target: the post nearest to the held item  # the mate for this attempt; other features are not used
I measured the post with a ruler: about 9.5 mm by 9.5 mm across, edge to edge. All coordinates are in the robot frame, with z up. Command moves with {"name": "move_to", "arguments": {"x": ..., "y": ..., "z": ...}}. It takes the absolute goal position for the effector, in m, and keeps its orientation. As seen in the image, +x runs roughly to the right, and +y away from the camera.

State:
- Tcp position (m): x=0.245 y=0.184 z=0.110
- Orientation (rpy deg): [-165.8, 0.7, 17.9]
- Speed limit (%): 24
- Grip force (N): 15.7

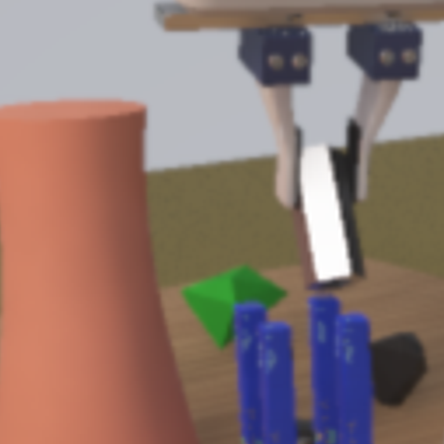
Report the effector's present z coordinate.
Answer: 0.110 m

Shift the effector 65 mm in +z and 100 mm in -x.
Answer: {"name": "move_to", "arguments": {"x": 0.145, "y": 0.184, "z": 0.175}}
